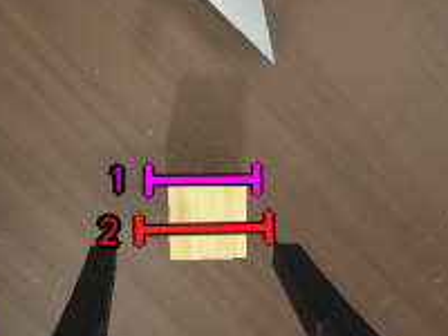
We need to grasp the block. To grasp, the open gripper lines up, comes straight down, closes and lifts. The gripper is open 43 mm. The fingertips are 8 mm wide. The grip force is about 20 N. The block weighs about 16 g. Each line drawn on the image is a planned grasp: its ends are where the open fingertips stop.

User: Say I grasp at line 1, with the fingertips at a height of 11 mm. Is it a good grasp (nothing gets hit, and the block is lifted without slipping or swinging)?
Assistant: Yes.
